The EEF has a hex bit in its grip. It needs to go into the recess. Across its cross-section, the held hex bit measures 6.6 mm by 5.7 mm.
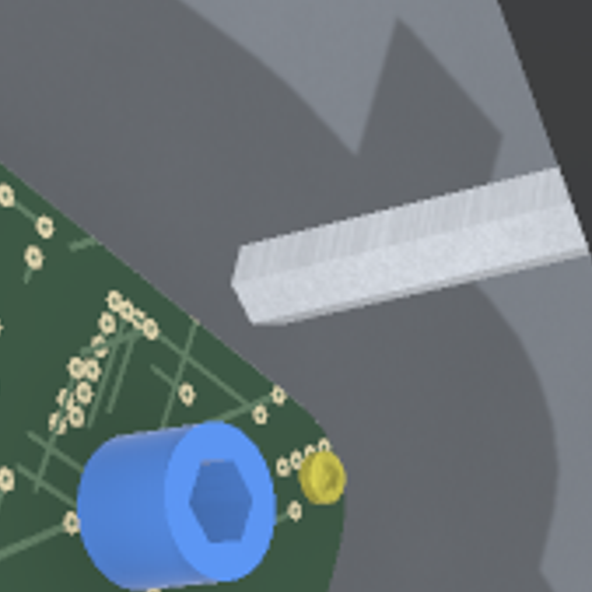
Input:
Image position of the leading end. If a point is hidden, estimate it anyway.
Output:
(257, 286)

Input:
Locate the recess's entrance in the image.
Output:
(221, 501)

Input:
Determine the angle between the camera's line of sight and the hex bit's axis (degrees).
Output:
52

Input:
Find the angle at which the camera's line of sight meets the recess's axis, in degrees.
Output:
48

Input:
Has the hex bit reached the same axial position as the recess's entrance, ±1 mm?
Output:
no

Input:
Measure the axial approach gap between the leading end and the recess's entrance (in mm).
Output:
10

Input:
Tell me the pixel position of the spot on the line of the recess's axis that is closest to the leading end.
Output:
(318, 488)

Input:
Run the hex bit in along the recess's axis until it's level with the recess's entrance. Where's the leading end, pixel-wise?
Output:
(160, 305)

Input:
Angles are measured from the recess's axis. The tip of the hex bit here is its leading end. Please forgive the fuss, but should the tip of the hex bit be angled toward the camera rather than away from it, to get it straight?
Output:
No

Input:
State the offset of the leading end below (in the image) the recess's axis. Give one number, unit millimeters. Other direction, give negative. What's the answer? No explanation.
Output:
-16

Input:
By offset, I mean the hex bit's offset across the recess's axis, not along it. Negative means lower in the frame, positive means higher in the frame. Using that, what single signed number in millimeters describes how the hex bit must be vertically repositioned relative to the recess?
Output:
-16 mm

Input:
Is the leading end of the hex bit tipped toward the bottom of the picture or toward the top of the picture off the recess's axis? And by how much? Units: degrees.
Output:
2 degrees down

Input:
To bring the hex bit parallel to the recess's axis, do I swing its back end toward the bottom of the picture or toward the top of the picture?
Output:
down

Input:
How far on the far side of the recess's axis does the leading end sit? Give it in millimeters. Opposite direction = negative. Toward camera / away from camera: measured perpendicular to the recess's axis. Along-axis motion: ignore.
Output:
-3

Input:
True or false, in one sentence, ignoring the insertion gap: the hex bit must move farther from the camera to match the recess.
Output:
True, it must move farther from the camera.
